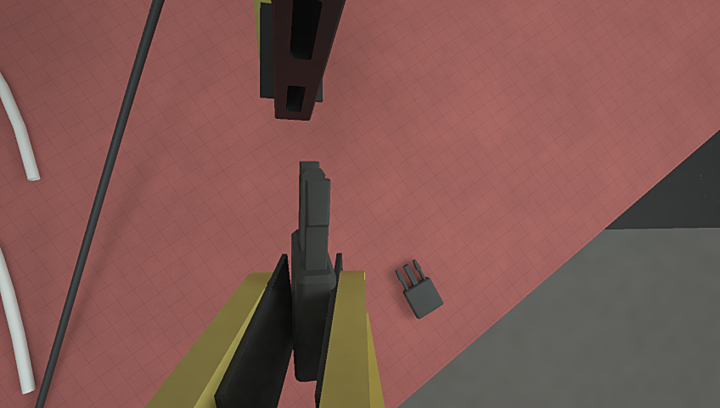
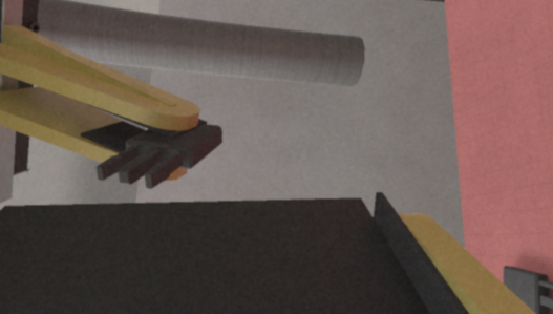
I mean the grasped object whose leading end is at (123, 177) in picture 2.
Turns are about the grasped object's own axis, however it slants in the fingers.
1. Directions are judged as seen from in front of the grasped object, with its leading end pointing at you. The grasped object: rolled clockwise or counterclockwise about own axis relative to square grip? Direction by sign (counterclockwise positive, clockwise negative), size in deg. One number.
14.0
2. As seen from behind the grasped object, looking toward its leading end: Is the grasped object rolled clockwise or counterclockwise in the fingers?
Clockwise
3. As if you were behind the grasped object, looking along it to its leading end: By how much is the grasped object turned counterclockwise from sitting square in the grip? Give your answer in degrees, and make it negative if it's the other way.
-14.0
